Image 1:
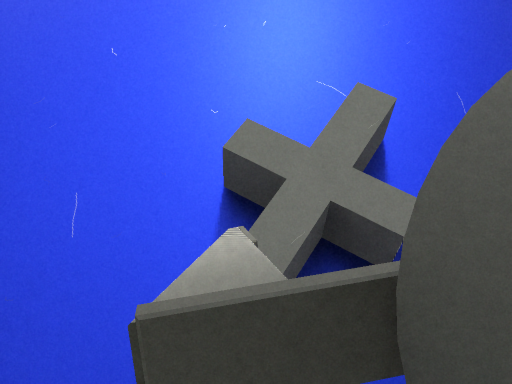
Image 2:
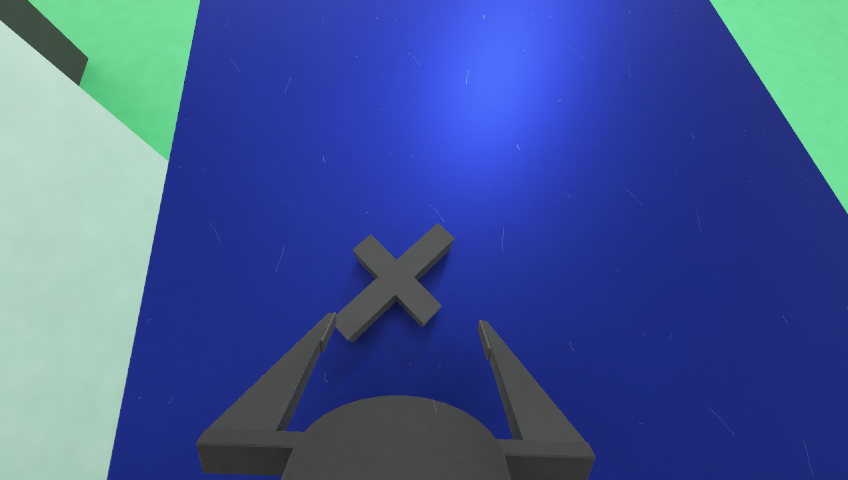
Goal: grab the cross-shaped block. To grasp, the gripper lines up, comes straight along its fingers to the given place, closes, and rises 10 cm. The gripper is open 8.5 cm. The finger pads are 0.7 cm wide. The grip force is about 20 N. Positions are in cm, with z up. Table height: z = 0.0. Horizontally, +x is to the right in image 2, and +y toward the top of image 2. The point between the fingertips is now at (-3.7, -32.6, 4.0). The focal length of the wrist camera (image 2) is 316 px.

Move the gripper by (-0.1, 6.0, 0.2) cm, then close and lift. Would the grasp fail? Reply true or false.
true

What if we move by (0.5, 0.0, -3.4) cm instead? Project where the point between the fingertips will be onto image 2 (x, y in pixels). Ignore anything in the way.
(414, 326)
